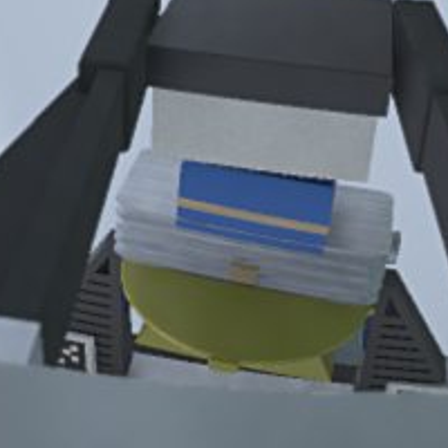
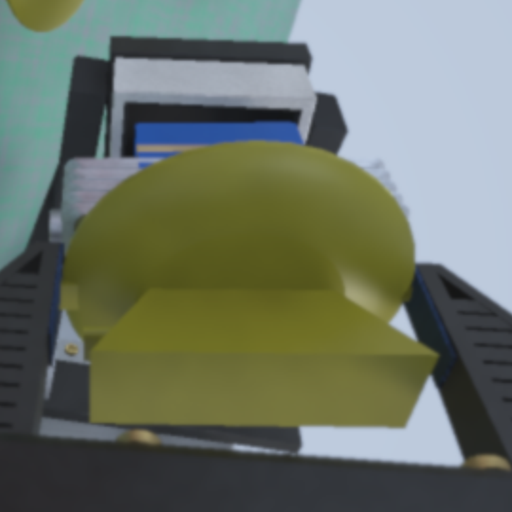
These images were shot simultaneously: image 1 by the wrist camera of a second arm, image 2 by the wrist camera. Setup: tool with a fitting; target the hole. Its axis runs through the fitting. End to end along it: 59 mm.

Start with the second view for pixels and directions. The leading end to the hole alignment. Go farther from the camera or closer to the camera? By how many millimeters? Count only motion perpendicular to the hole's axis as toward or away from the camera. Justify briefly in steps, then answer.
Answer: The second view: leading end at (208, 168), hole at (203, 162)
The first view: leading end at (266, 145), hole at (268, 126)
Let g be the gap along the axis, d the offset away from the second view's camera, and s the offset to the right in the second view
s ≈ 0.8 mm
In the second view it looks 1.3 mm out along the axis: 0.53 g + 0.85 d = 1.3
In the first view it looks 3.9 mm out along the axis: 0.85 g + 0.51 d - 0.16 s = 3.9
Solving: g = 6.1 mm, d = -2.3 mm
Answer: 2.3 mm farther
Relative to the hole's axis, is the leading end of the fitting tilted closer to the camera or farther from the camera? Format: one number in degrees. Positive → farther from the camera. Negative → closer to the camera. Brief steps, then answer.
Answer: Leading end at (208, 168)
50 mm back along its center line: (244, 344)
If it were straight, that would be at (230, 343)
The difference has a component of 2.9 px farther from the camera
At about 4.51 px/mm, that's 2.9 / 4.51 = 0.6 mm
Its rear end leans asin(0.6 / 50) = 1° that way, so its leading end points closer to the camera
Answer: -1
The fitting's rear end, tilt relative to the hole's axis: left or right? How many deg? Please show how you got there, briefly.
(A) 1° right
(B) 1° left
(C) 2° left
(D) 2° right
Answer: Leading end at (208, 168)
50 mm back along its center line: (244, 344)
If it were straight, that would be at (230, 343)
The difference has a component of 13.9 px right
At about 6.66 px/mm, that's 13.9 / 6.66 = 2.1 mm
Its rear end leans asin(2.1 / 50) = 2° that way, so its leading end points left
Answer: D
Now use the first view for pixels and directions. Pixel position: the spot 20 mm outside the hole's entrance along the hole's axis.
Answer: (261, 205)
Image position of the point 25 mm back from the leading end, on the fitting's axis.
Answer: (253, 237)
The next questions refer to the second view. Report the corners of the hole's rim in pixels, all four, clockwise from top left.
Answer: (128, 106), (296, 113), (272, 214), (121, 206)
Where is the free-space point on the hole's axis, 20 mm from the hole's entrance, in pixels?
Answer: (210, 217)
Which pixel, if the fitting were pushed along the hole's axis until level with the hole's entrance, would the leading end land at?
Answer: (206, 153)
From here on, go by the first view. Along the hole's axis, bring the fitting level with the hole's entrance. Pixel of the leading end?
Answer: (269, 120)
